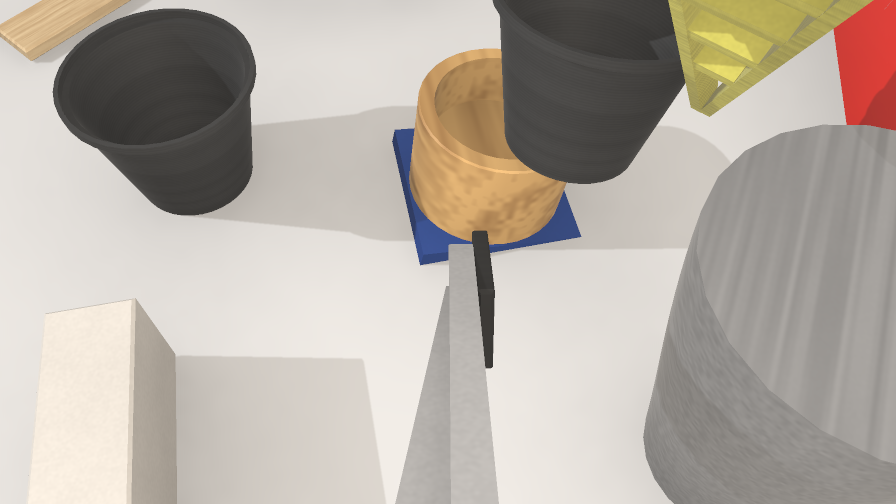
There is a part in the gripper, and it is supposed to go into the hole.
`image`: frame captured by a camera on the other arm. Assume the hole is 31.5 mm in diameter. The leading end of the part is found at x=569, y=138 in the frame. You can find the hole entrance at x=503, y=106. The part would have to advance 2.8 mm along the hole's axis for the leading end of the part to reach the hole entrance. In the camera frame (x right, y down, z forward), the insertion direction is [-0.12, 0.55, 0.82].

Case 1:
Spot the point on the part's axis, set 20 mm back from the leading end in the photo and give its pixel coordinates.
x=591, y=59
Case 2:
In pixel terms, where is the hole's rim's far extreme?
x=519, y=61
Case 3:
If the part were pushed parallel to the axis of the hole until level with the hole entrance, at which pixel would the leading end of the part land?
x=566, y=147
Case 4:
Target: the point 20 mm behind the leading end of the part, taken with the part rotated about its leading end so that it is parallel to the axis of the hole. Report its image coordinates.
x=595, y=67
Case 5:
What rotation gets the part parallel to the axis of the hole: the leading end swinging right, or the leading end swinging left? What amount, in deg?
Left, 3.1 deg
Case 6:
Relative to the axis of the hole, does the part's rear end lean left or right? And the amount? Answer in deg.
Left, 3.1 deg
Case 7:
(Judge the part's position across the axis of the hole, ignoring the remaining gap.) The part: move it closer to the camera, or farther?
Farther
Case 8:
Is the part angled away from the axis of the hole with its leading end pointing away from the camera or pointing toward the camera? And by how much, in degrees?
Toward, 6.4 deg
